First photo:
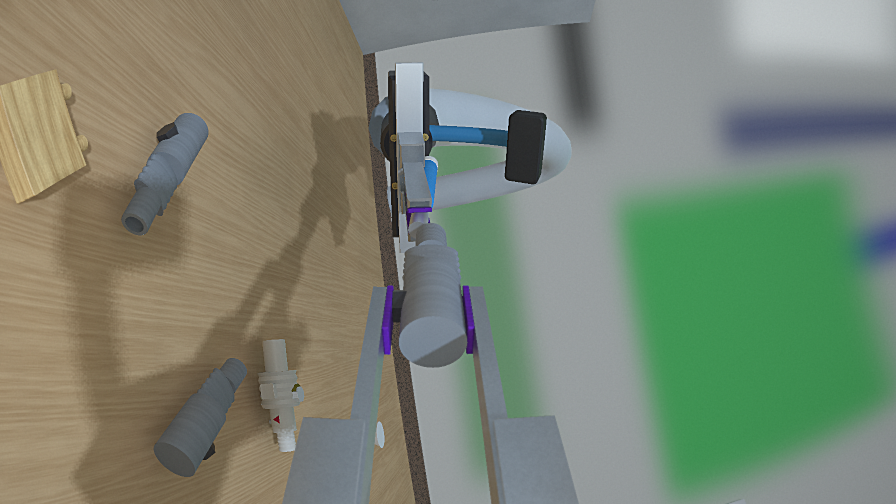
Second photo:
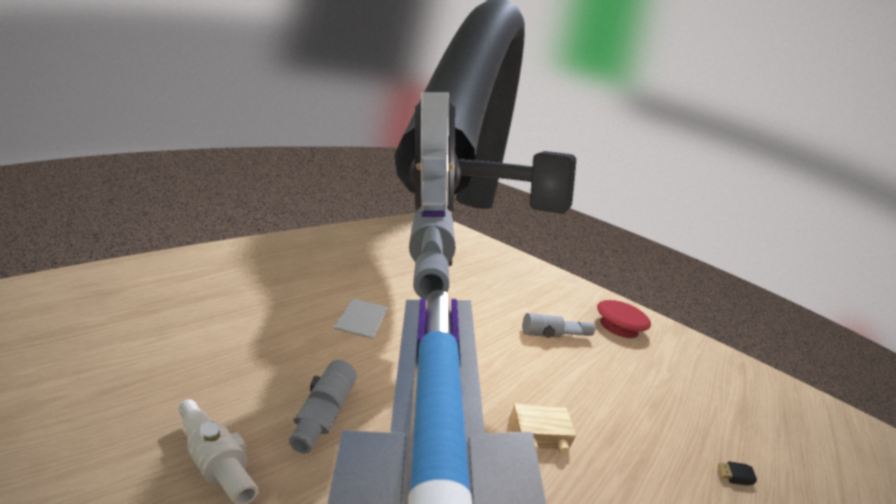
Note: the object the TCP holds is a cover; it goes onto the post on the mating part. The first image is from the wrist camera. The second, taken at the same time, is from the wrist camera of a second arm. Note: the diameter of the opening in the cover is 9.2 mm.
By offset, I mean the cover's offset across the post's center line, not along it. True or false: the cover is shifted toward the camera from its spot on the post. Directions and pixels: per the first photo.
False
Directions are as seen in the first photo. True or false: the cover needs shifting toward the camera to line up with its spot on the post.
True
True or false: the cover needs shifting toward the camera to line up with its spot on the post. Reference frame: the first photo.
True
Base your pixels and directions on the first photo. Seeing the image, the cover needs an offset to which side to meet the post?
The left
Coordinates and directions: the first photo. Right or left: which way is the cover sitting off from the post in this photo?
right
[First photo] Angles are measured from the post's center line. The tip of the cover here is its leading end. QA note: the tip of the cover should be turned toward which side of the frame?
Right
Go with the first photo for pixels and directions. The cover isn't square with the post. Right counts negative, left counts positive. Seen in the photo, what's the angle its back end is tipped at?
-3°
